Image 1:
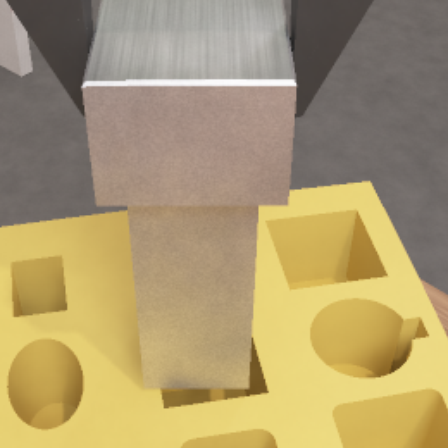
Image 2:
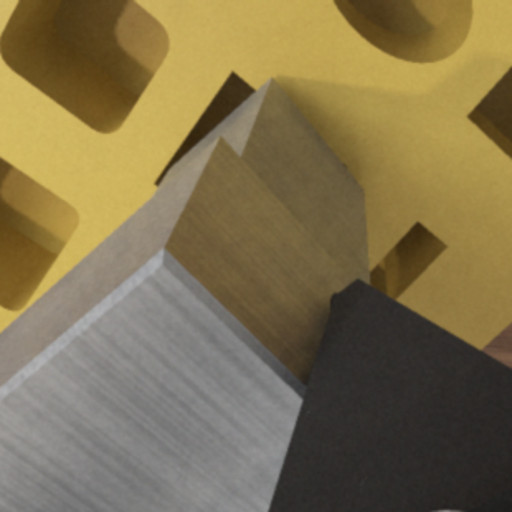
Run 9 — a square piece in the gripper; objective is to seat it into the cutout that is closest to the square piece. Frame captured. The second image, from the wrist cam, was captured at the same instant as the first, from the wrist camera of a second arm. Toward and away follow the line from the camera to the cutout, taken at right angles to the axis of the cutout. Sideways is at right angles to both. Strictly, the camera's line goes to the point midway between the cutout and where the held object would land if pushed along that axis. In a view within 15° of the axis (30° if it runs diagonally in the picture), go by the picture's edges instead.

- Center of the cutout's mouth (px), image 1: (207, 360)
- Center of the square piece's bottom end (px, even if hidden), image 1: (197, 350)
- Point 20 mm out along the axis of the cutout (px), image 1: (207, 327)
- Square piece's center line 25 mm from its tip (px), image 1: (196, 308)
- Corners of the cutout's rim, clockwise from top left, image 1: (149, 328), (246, 315), (268, 392), (164, 408)
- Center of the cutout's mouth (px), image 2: (250, 175)
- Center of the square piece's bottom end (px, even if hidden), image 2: (268, 178)
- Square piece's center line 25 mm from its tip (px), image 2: (260, 208)
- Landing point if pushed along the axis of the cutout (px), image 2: (268, 176)
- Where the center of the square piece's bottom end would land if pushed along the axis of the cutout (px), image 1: (197, 352)

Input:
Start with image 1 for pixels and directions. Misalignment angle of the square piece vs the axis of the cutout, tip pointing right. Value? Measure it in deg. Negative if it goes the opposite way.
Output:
0

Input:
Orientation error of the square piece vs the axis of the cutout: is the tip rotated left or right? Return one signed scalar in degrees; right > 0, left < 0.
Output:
0

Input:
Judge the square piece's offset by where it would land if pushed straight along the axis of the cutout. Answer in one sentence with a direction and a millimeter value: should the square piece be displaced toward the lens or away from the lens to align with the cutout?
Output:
It should be displaced 3.7 mm toward the lens.

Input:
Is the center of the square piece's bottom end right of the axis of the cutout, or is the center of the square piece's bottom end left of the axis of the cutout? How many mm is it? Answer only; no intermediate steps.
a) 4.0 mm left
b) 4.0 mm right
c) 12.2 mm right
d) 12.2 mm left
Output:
a

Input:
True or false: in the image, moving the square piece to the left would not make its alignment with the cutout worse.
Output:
False

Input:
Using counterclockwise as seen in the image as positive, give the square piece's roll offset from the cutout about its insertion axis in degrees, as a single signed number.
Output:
-11

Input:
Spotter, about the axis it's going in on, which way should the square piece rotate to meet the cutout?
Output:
Counterclockwise
